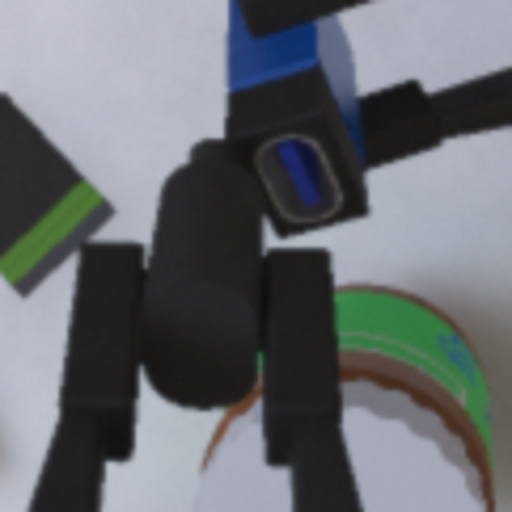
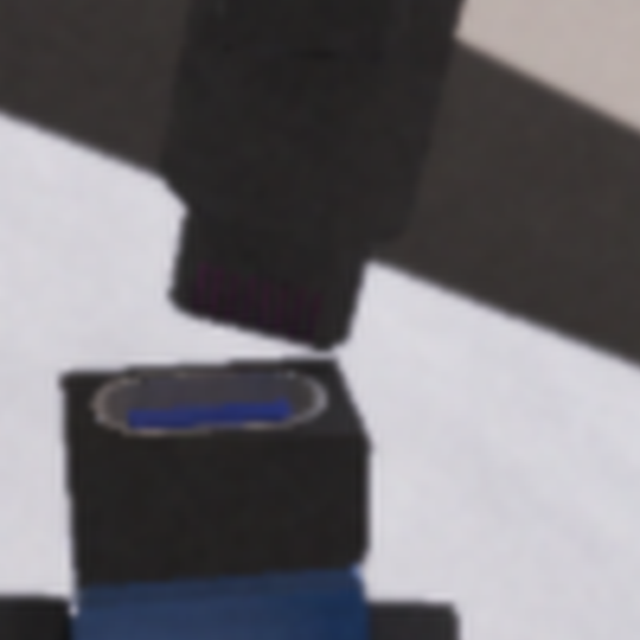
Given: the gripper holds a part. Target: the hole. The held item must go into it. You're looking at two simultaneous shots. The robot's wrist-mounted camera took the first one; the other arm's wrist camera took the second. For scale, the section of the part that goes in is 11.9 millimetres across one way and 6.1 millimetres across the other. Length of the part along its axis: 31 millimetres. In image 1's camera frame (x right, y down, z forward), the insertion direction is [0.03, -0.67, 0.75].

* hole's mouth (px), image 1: [299, 180]
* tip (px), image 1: [216, 182]
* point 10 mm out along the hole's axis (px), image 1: [302, 239]
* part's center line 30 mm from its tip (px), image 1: [200, 342]
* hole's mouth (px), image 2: [209, 400]
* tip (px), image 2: [258, 317]
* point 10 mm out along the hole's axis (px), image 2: [207, 240]
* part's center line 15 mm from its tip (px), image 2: [307, 88]
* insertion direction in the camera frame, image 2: [0.01, 0.87, 0.50]
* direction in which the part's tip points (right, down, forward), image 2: [-0.18, 0.84, 0.51]
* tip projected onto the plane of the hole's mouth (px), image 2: [258, 335]
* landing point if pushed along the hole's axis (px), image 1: [216, 175]
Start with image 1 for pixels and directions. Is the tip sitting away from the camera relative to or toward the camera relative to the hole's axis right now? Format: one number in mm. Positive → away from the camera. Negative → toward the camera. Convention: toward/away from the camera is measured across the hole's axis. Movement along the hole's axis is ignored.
-1
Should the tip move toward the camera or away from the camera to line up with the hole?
away
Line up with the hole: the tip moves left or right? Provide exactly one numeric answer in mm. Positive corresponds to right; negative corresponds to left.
+10
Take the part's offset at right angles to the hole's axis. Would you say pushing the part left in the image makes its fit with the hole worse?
Yes
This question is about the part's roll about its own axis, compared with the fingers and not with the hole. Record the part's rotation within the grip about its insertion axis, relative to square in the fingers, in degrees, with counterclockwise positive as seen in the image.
+5°
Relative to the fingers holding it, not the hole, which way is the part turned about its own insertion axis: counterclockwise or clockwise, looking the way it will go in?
Counterclockwise
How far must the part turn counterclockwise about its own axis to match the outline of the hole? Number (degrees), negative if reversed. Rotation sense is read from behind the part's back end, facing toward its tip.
+19
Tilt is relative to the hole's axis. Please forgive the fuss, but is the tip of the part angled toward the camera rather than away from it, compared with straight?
No
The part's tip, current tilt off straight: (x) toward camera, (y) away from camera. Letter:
y
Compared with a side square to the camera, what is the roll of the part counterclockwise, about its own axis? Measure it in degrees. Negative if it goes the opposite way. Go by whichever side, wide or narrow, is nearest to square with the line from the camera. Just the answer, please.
+7
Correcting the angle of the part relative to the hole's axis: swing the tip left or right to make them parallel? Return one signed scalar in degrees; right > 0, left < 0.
-1
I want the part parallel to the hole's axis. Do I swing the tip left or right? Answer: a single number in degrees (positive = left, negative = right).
+1
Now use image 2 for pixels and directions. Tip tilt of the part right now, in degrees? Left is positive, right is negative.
+11°
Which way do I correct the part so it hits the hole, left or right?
left
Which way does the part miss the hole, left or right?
right
